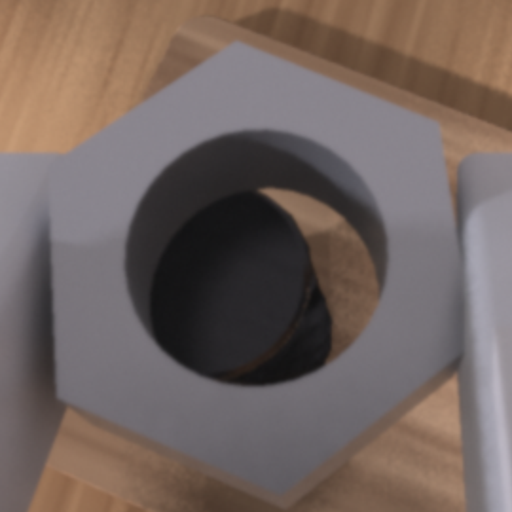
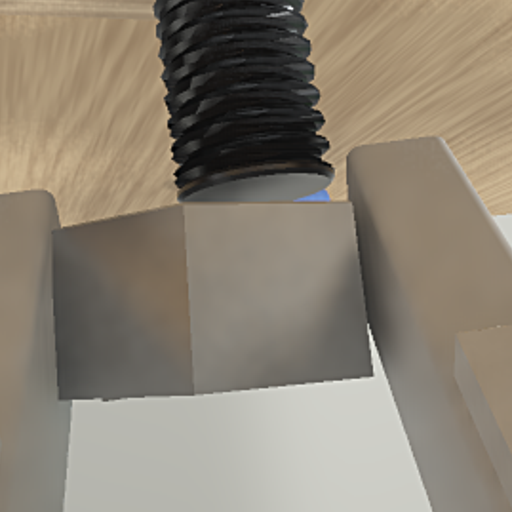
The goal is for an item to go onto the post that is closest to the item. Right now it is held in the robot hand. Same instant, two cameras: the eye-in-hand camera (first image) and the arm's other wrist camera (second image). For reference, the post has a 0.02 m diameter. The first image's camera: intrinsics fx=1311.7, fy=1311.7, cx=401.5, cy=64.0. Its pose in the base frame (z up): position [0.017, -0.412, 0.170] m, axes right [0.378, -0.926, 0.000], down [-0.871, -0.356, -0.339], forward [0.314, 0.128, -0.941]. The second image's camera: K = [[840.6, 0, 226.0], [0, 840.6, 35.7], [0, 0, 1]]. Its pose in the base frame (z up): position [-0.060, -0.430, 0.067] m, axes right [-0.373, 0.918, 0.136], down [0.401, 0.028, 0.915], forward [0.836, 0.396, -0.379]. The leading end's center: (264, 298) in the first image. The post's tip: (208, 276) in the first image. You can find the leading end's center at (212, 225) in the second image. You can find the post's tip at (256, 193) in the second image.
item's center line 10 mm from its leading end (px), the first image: (260, 273)
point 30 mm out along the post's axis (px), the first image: (151, 199)
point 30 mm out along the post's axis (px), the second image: (298, 470)
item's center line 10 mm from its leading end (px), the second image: (218, 316)
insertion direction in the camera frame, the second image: [-0.14, -0.92, 0.38]
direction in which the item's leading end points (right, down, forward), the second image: [-0.07, -0.94, 0.34]
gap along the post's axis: 3 mm
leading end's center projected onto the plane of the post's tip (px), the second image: (208, 195)
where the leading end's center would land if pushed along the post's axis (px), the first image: (268, 305)
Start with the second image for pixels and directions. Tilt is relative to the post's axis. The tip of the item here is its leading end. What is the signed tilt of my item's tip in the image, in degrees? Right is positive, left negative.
3.6°
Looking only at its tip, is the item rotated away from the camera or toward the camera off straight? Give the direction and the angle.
Toward the camera, 2.2°
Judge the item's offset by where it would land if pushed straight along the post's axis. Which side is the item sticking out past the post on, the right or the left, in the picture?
left
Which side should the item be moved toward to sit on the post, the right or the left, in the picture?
right
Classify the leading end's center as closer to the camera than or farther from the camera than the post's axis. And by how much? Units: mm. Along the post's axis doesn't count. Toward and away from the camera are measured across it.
3 mm closer
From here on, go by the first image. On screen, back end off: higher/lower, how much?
Higher, 2.3°
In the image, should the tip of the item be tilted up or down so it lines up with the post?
up
